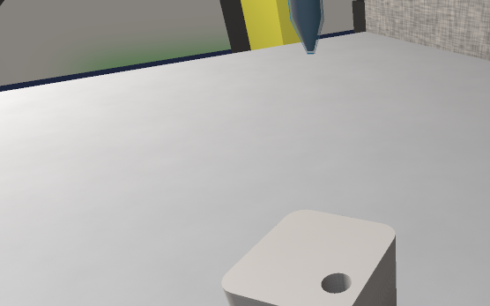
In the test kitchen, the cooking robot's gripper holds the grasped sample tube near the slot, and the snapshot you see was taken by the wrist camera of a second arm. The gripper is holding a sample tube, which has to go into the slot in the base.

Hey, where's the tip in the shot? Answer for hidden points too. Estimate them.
[310, 53]
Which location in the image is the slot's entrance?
[336, 282]
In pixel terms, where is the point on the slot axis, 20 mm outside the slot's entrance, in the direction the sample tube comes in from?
[331, 243]
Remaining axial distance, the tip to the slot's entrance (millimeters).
85 mm
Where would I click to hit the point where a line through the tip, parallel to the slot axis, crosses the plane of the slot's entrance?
[339, 276]
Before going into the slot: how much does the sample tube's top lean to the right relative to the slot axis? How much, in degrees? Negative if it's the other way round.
2
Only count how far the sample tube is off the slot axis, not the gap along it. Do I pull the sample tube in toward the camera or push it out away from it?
Pull it in toward the camera, 4 mm.
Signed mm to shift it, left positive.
2 mm
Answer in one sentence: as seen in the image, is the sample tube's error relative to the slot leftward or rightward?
Its error is rightward.
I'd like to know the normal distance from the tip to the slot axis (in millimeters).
4 mm
